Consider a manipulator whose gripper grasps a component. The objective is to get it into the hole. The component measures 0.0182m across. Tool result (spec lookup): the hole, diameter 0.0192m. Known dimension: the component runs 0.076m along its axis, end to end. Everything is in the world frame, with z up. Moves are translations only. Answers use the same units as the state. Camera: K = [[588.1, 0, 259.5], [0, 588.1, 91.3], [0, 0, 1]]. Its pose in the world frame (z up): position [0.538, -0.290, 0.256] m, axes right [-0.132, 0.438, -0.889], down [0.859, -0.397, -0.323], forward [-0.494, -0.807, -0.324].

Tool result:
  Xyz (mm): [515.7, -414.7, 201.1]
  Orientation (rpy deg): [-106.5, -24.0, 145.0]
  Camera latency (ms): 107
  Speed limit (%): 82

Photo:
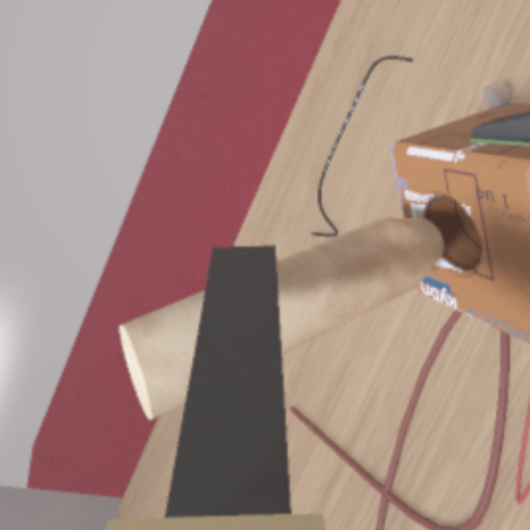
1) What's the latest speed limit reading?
82%
